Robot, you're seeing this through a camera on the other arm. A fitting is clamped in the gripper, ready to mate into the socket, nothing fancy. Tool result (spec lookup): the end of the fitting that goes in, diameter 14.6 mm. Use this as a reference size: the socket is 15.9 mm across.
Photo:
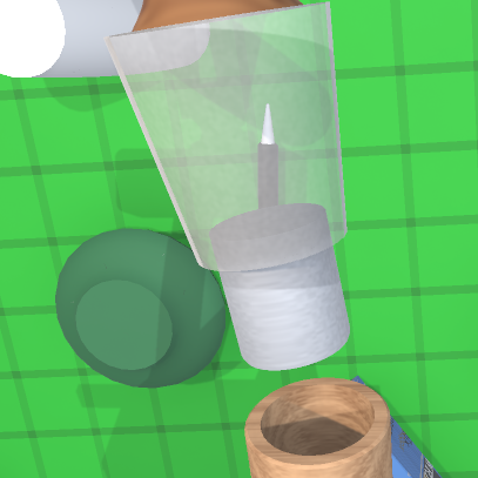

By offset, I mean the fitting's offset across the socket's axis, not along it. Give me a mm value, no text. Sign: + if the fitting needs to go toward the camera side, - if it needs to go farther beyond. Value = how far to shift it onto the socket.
0.8
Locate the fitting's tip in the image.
[297, 344]
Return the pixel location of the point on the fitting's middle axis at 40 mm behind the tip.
[223, 33]
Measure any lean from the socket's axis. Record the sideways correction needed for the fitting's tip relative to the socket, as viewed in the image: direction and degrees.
Left, 7°
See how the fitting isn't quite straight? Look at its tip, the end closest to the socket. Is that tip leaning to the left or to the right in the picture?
Right
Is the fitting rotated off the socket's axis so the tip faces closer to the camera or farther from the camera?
closer
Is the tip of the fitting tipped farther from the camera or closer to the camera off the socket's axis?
closer
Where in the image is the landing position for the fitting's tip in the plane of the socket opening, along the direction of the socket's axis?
[304, 415]
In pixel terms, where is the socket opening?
[318, 417]
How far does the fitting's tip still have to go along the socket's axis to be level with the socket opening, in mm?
11.8 mm
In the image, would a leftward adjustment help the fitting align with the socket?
No
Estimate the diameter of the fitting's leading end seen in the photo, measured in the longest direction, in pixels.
106 px
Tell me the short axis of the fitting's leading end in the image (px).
42 px
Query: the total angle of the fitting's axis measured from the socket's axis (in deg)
10°
